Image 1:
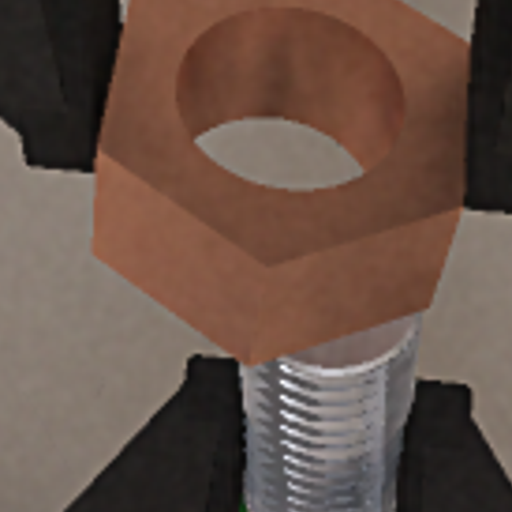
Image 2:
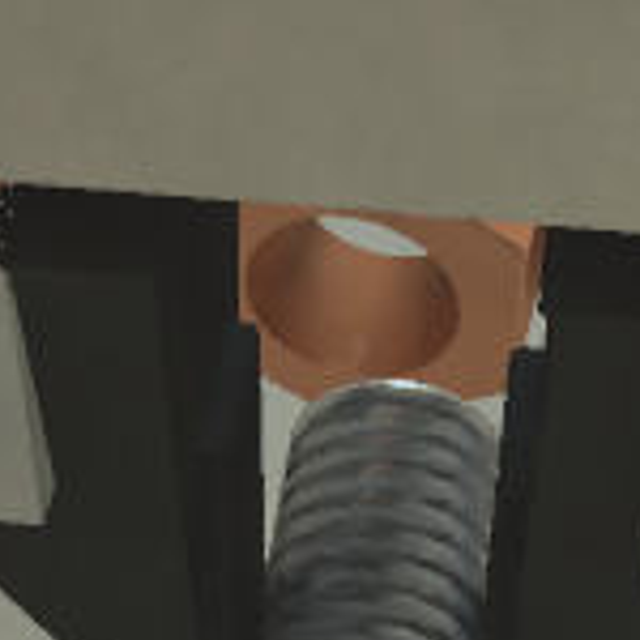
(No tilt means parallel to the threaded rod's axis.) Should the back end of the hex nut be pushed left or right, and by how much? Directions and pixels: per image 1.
Left, 6°
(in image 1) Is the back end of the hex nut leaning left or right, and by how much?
Right, 6°
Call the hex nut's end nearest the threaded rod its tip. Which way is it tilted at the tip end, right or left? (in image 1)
left
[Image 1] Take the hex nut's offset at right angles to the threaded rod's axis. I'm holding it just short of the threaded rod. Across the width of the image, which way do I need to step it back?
To the right.
